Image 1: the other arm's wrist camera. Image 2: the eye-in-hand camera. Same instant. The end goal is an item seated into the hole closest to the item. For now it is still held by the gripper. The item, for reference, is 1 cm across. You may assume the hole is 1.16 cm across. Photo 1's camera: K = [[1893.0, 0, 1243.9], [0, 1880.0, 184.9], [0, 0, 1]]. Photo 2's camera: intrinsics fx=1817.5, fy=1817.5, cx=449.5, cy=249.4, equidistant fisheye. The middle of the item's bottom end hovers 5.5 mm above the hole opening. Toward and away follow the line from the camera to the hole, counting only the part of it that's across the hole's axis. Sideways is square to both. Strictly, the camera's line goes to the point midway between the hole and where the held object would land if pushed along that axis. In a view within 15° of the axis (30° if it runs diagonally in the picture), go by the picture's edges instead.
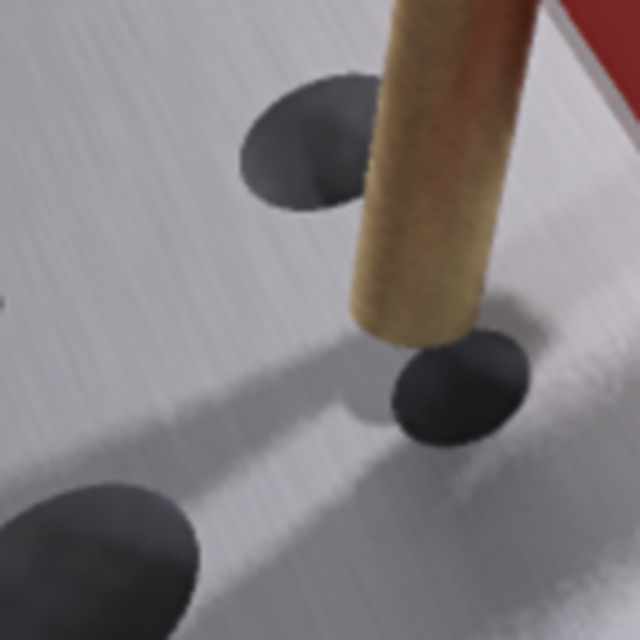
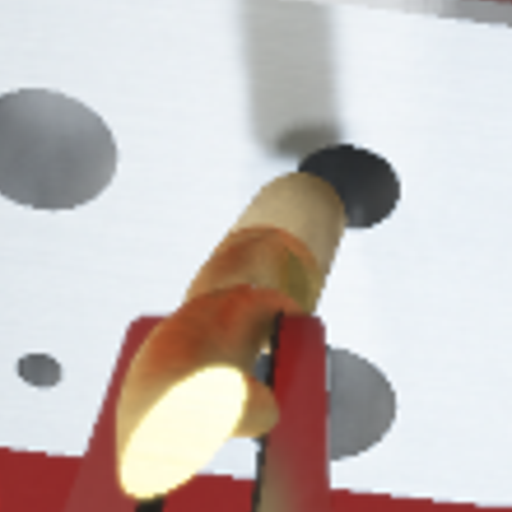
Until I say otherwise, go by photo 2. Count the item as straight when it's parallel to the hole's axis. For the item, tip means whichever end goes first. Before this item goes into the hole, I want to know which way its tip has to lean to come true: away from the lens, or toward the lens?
Toward the lens
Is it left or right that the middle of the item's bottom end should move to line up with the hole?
right
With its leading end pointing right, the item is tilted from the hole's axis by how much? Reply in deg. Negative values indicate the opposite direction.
3
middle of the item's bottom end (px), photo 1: (412, 316)
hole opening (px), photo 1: (461, 387)
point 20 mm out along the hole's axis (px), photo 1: (369, 256)
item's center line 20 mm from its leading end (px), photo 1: (446, 123)
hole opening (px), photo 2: (346, 188)
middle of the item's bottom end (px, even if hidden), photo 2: (298, 219)
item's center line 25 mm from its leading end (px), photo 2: (275, 261)
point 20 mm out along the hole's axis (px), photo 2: (336, 315)
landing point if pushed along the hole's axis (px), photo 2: (301, 186)
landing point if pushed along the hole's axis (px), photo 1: (436, 350)
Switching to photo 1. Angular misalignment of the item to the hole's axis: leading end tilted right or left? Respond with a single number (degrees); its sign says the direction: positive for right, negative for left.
-30
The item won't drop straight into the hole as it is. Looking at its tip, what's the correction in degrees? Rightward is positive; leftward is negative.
+30°
